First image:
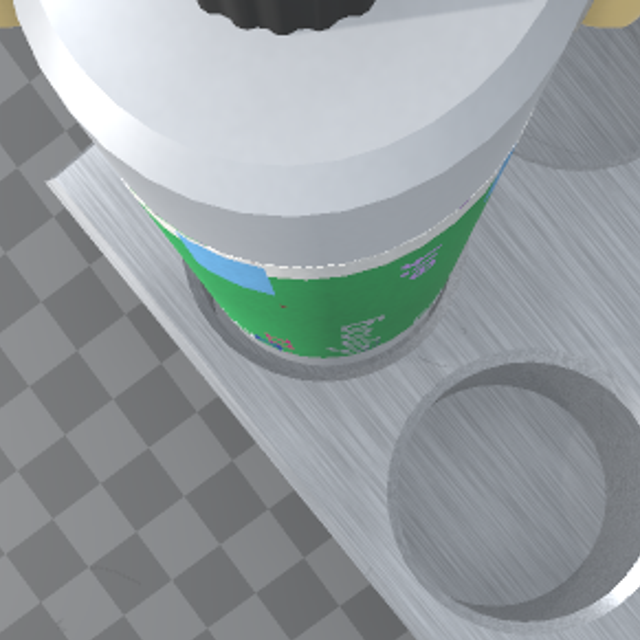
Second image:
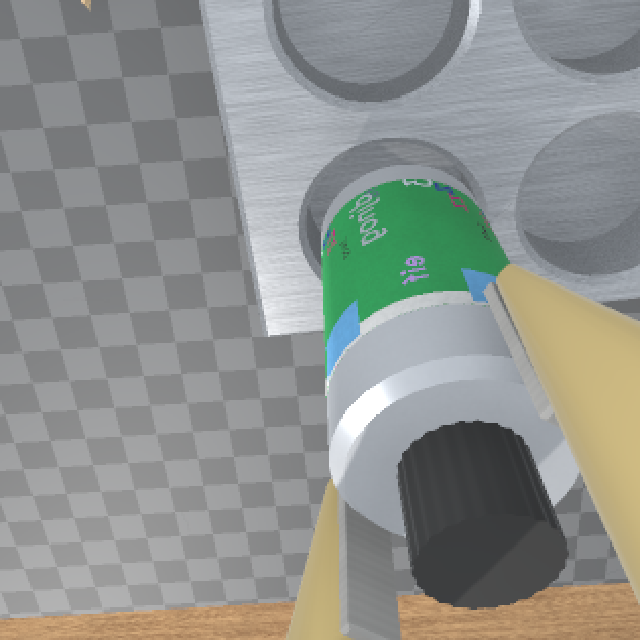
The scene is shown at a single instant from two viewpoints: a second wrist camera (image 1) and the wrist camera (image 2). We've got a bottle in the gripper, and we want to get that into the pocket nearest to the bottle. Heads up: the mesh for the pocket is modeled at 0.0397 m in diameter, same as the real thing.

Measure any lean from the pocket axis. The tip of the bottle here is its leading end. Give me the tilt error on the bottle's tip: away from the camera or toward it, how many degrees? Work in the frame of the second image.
Toward the camera, 5°
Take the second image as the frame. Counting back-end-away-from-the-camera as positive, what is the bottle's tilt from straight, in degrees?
5 degrees
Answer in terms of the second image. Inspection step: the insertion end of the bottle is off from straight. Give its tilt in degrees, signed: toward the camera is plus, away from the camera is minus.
5°
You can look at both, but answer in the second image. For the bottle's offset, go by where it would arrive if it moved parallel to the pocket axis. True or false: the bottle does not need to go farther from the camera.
True
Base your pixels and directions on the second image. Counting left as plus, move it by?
1 mm
